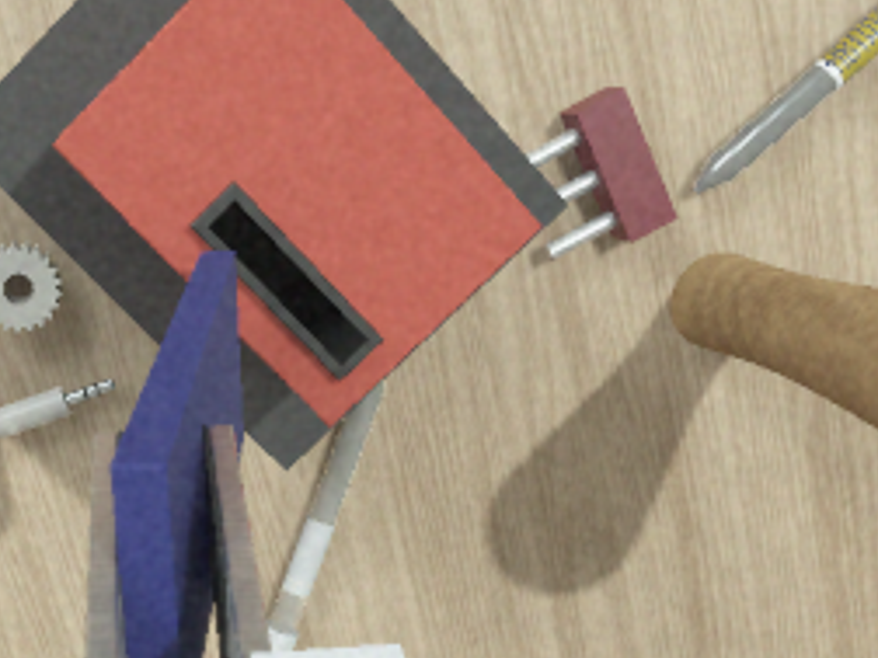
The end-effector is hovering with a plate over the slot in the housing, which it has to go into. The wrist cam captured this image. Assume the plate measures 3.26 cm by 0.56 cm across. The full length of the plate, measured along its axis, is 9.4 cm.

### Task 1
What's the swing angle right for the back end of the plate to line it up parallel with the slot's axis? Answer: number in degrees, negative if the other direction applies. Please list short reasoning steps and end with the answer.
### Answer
Leading end at [223, 348]
50 mm back along its center line: [192, 457]
If it were straight, that would be at [261, 418]
The difference has a component of 67.4 px left
At about 7.63 px/mm, that's 67.4 / 7.63 = 8.8 mm
Its back end leans asin(8.8 / 50) = 10° that way, so its leading end points right
So: 10
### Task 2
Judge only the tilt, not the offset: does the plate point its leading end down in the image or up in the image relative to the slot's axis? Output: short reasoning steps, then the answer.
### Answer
Leading end at [223, 348]
50 mm back along its center line: [192, 457]
If it were straight, that would be at [261, 418]
The difference has a component of 40.9 px down in the image
At about 7.42 px/mm, that's 40.9 / 7.42 = 5.5 mm
Its back end leans asin(5.5 / 50) = 6° that way, so its leading end points up in the image
So: up
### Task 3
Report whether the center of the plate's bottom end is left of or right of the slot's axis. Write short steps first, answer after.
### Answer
Leading end at [223, 348], slot at [289, 284]
Gap along the axis ≈ 6.1 mm
Pushed straight in, it lands at [219, 341]
Its miss has a component of 68.4 px left
Scale that way ≈ 5.86 px/mm
Offset = 68.4 / 5.86 = 11.7 mm
So: left
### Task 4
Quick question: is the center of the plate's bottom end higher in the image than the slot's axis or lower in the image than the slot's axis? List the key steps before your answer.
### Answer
Leading end at [223, 348], slot at [289, 284]
Gap along the axis ≈ 6.1 mm
Pushed straight in, it lands at [219, 341]
Its miss has a component of 56.7 px down in the image
Scale that way ≈ 5.87 px/mm
Offset = 56.7 / 5.87 = 9.7 mm
So: lower
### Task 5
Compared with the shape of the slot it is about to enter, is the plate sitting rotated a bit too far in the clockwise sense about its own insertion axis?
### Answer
Yes
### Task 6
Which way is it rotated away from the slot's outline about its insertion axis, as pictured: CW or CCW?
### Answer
CW
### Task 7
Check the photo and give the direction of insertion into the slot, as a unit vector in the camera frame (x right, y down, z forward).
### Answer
[-0.05, -0.29, 0.96]
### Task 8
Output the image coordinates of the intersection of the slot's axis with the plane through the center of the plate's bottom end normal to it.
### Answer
[294, 289]
